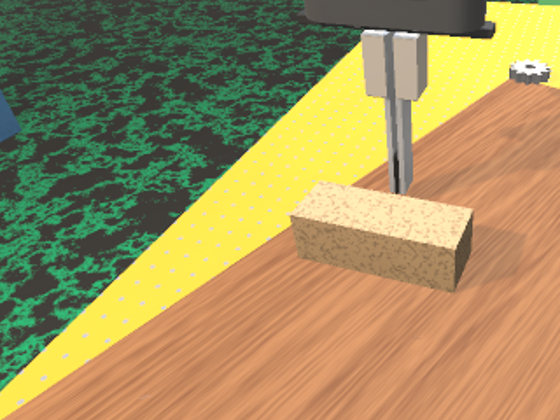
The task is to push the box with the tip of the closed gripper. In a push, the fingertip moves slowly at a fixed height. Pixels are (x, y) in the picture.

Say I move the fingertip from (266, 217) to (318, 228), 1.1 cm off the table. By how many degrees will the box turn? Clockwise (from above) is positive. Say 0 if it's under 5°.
0
